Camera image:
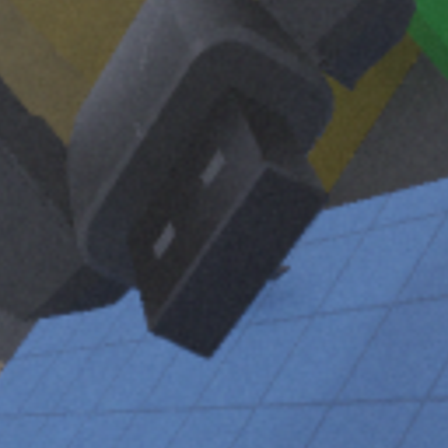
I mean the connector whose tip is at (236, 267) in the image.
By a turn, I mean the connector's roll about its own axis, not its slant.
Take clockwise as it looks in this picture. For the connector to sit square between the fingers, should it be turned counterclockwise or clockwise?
clockwise

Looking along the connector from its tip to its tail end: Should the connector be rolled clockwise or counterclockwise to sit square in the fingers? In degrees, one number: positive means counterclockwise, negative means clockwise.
-13.6

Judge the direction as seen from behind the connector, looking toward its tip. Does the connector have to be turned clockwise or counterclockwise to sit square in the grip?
counterclockwise
